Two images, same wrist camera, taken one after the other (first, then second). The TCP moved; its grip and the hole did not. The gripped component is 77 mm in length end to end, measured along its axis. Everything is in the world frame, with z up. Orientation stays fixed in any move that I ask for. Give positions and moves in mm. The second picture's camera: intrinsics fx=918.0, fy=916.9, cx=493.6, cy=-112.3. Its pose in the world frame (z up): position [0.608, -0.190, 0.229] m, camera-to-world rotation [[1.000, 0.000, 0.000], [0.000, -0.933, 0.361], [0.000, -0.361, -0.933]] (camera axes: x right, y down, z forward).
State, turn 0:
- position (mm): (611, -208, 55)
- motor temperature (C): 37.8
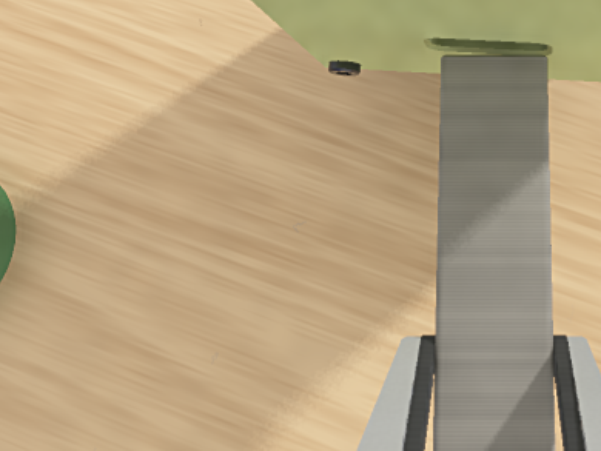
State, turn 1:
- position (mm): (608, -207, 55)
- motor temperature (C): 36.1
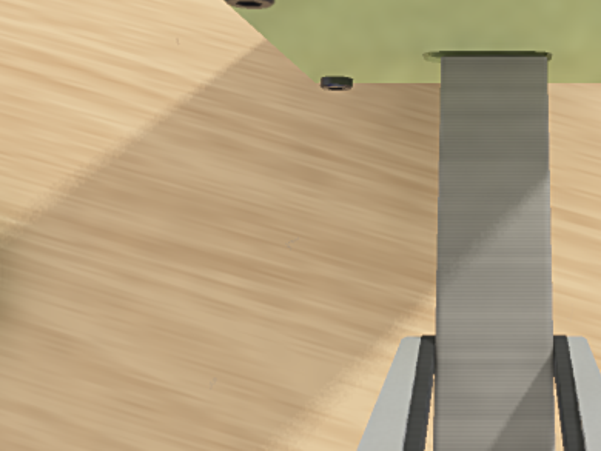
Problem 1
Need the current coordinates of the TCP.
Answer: (608, -207, 55)

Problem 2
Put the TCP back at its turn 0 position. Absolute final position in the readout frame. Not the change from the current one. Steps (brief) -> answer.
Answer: Now at (608, -207, 55)
Move by (3, -1, 0)
x: 608 + 3 = 611
y: -207 - 1 = -208
z: 55 + 0 = 55
Final answer: (611, -208, 55)
